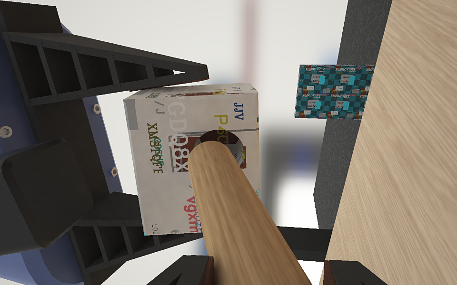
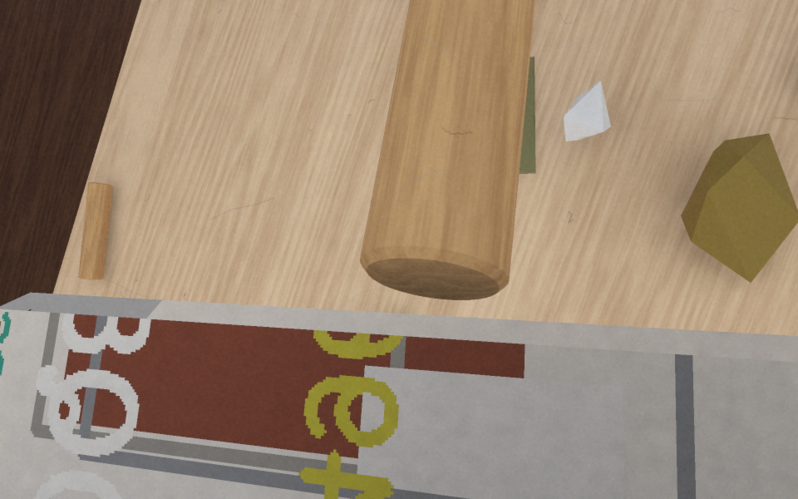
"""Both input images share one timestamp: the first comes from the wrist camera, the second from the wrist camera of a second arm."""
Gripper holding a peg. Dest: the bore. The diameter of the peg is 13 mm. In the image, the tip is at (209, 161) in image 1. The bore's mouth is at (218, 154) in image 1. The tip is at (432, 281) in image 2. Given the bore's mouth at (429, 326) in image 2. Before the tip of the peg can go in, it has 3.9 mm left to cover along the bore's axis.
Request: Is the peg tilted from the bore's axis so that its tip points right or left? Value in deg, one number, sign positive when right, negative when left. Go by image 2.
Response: -5
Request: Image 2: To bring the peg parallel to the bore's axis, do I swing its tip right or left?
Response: Right
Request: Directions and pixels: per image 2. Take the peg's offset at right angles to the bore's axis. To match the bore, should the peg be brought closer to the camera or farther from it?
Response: Farther
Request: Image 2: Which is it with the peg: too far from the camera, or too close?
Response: Too close to the camera, 3 mm.
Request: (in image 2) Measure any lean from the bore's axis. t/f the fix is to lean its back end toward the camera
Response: true
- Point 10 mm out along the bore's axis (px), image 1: (218, 167)
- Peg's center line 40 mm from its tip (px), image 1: (249, 257)
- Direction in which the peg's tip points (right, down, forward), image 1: [-0.21, -0.34, 0.92]
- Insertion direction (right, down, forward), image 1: [-0.02, -0.30, 0.95]
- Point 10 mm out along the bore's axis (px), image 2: (435, 218)
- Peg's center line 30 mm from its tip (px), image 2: (471, 9)
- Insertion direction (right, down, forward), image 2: [-0.07, 0.99, -0.16]
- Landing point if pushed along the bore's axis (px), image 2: (429, 326)
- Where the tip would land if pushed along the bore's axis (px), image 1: (210, 156)
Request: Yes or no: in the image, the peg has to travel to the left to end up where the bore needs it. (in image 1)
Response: No
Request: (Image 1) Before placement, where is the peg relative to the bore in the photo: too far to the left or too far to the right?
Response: It's too far to the left.
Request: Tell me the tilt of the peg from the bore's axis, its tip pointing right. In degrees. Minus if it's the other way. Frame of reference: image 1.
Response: -11
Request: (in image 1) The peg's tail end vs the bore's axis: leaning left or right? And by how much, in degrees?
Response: Right, 11 degrees
